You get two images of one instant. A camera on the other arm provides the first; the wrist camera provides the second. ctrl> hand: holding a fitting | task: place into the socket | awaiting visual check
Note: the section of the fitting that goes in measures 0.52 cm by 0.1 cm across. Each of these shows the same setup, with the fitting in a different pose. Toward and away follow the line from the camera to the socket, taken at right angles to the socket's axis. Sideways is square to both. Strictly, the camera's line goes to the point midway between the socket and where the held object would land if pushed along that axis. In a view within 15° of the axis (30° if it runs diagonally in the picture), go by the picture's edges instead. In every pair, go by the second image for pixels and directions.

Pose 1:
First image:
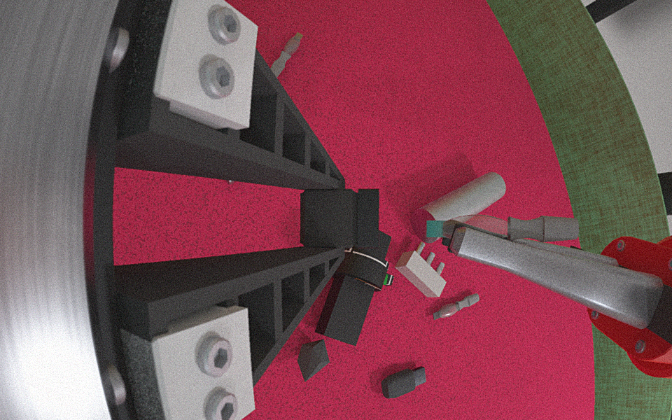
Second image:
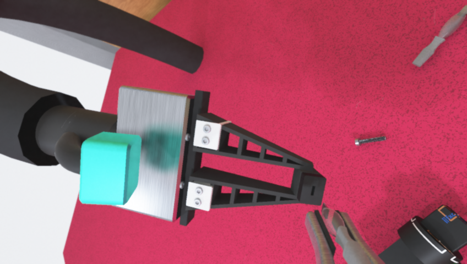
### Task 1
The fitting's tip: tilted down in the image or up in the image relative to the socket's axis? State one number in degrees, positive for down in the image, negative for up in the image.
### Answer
0.7

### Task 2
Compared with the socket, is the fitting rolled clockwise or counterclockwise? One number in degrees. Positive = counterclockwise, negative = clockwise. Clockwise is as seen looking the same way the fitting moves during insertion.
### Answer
-1.5

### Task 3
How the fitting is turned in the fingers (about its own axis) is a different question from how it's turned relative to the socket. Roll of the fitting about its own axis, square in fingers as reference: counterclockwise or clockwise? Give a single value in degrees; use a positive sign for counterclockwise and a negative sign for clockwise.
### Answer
-8.7

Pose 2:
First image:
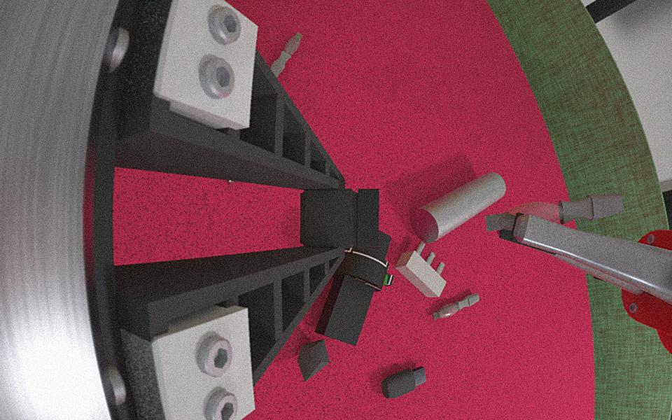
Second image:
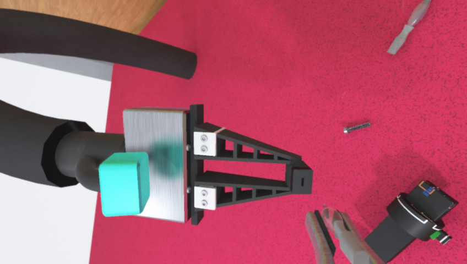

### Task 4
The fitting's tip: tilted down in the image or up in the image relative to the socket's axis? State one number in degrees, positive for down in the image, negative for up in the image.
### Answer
7.9

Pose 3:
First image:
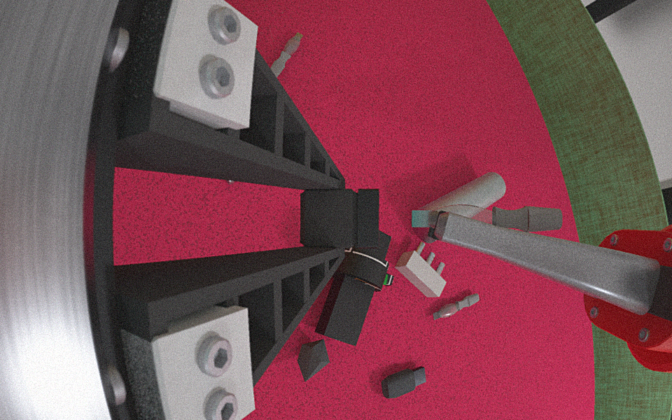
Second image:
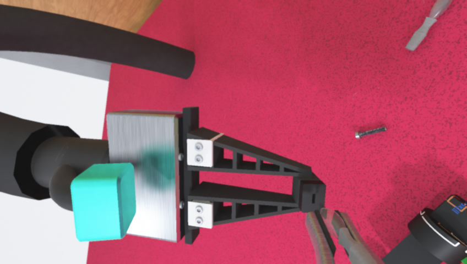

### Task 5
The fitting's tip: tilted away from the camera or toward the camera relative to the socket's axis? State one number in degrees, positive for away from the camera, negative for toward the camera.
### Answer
0.0

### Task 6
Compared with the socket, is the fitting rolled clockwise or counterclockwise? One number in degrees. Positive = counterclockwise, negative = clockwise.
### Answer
0.0

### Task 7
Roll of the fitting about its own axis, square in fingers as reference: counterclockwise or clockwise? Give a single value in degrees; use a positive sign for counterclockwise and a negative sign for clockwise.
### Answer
0.0
